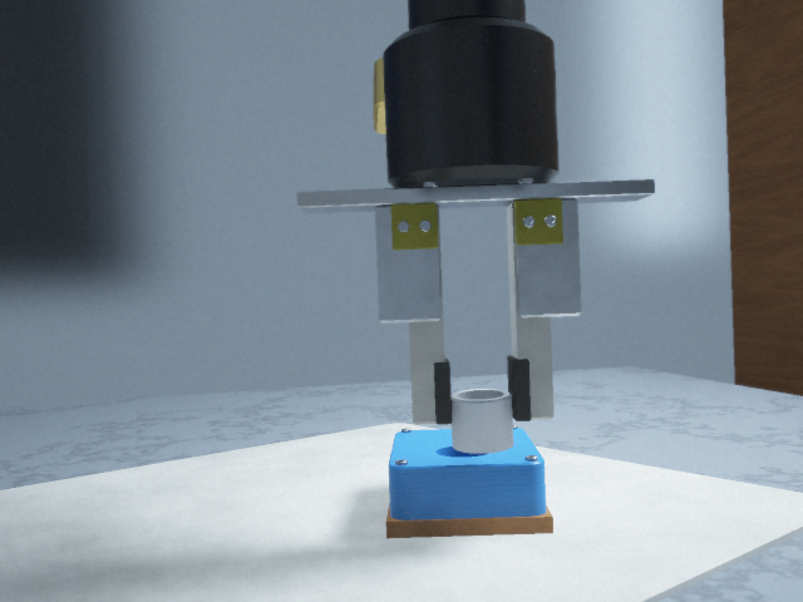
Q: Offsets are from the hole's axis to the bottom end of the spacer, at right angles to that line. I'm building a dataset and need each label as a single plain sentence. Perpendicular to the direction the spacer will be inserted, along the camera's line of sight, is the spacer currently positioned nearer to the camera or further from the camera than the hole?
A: It is positioned nearer to the camera.
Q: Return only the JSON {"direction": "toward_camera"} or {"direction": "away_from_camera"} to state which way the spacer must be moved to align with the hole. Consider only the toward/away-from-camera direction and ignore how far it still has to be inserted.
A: {"direction": "away_from_camera"}
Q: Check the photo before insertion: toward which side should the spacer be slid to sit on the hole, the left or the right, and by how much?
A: The left, 7.8 mm
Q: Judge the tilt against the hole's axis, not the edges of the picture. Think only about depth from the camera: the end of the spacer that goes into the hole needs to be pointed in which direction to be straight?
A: Toward the camera
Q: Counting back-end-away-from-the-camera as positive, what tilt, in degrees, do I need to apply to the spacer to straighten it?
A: 4 degrees
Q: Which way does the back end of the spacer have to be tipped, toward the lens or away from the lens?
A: Away from the lens
